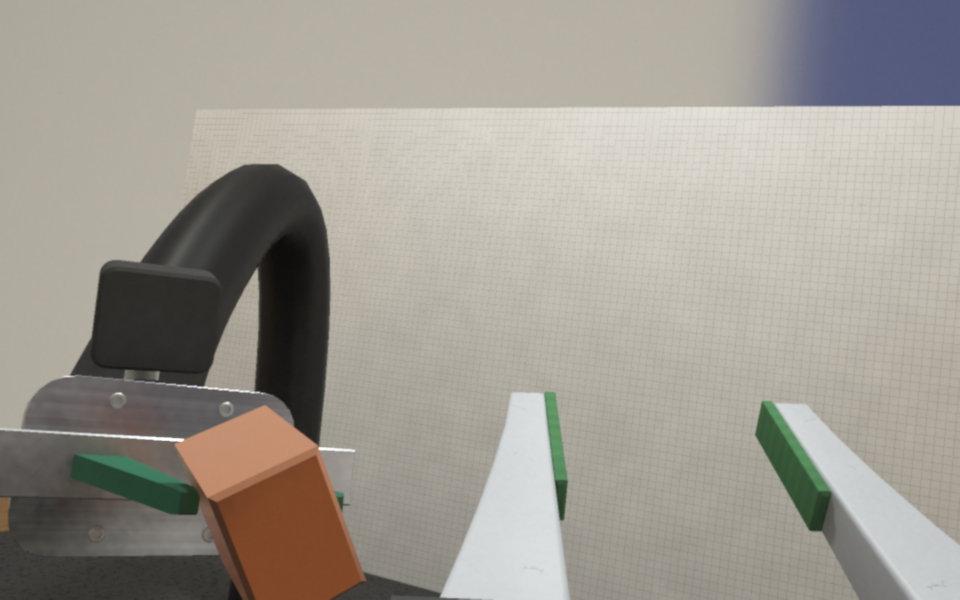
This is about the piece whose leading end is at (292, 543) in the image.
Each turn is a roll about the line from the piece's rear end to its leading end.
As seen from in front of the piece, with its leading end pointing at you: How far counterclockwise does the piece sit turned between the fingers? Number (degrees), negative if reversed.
29
